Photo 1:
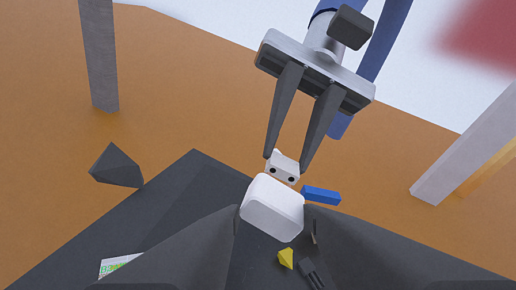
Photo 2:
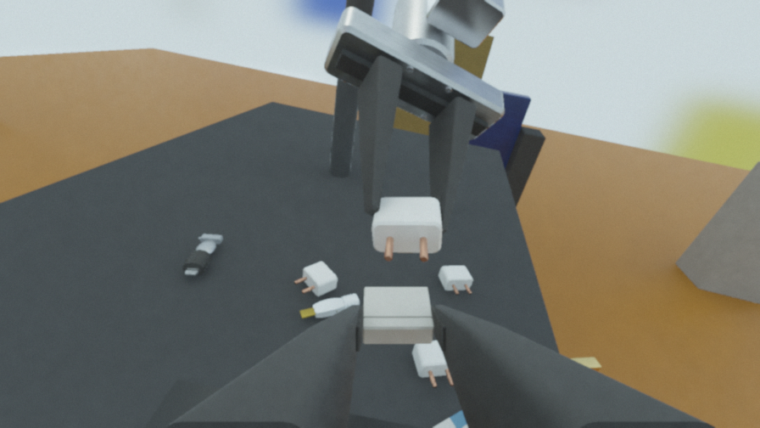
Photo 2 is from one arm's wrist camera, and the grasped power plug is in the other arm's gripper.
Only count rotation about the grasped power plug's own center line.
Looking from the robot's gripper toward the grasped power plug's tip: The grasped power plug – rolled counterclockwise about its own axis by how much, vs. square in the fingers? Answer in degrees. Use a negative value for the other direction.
-30
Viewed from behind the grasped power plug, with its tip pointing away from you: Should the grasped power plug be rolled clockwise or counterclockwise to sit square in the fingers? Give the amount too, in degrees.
counterclockwise, 30 deg
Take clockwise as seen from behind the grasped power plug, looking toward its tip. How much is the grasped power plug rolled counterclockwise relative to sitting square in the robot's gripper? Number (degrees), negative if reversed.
-30
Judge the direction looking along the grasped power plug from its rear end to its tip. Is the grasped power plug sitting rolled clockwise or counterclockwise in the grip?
clockwise
